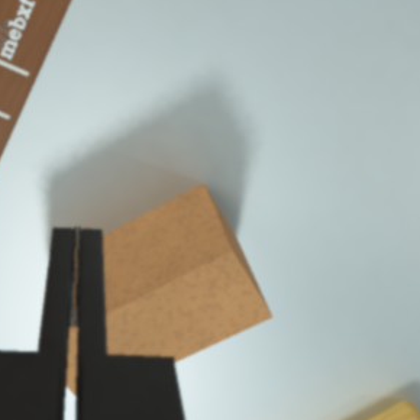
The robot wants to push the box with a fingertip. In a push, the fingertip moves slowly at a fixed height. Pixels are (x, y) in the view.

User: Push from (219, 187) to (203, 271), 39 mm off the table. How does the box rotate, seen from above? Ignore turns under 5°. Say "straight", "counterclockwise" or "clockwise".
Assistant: clockwise
